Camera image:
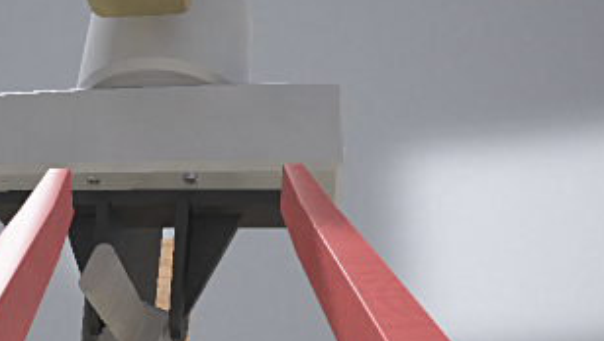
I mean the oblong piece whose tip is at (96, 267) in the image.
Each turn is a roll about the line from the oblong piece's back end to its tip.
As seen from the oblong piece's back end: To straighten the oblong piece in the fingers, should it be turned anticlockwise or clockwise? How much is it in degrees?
Clockwise, 20 degrees

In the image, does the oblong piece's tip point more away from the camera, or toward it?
Toward
